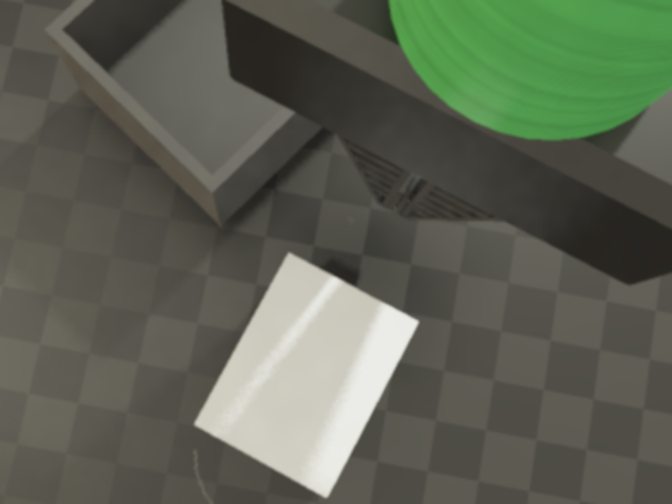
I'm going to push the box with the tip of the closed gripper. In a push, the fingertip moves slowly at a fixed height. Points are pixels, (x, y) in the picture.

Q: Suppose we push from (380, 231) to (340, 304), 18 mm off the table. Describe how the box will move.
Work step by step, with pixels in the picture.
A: In the picture, it goes mostly down.
The center of mass is at (305, 373).
The push's line passes through the center of mass.
Pushing down, through the center of mass, slides it with almost no turn.
Answer: It slides along with almost no turn.
